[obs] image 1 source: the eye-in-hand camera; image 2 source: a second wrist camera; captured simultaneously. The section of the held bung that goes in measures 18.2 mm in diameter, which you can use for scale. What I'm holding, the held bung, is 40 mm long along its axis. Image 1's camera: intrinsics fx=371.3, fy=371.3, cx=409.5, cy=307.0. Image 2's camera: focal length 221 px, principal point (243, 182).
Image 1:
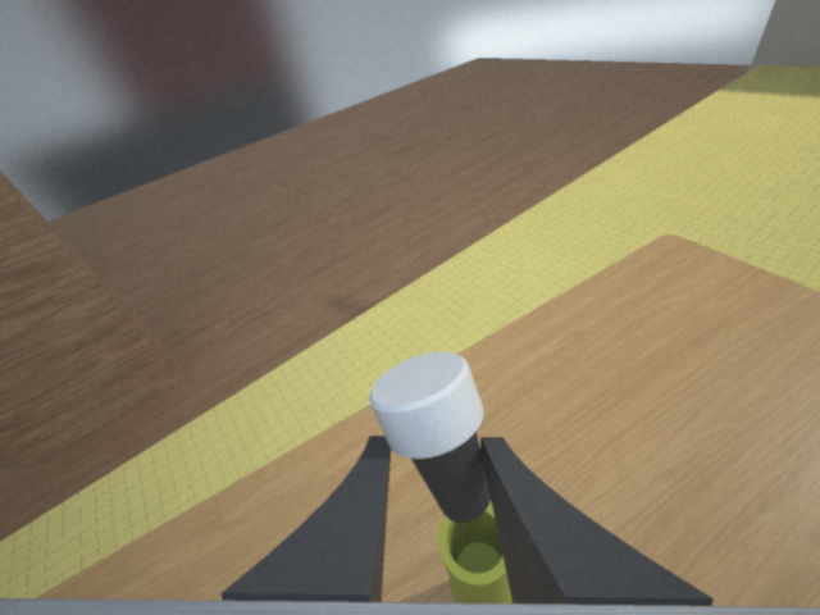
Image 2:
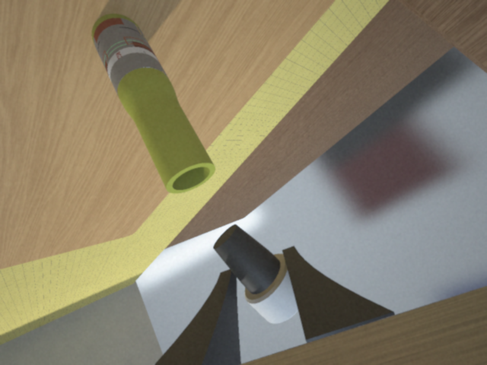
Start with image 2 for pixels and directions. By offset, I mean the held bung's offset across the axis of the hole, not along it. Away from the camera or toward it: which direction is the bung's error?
Away from the camera.
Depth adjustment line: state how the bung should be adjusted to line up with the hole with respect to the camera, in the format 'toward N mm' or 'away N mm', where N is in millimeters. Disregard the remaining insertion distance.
toward 0.9 mm
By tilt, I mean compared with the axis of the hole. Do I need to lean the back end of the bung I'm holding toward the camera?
Yes.
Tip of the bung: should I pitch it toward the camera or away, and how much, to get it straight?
Away, 22°
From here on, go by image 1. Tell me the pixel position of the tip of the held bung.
(465, 500)
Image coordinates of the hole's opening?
(475, 539)
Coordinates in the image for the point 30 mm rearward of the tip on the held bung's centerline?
(429, 408)
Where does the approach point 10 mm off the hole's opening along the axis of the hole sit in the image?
(473, 529)
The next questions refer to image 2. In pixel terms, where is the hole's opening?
(191, 179)
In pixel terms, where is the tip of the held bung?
(224, 236)
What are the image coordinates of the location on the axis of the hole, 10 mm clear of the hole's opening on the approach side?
(201, 197)
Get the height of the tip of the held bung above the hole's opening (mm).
30.1 mm
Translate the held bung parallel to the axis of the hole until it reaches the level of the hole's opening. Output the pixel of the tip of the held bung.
(194, 178)
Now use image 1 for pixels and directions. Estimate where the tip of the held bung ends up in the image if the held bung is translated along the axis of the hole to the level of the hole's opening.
(471, 535)
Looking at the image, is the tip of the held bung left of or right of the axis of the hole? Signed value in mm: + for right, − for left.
-0.8
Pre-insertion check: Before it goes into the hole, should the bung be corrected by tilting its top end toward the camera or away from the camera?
Its top end should be tilted 26° toward the camera.
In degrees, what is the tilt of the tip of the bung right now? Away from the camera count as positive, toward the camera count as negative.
-26°
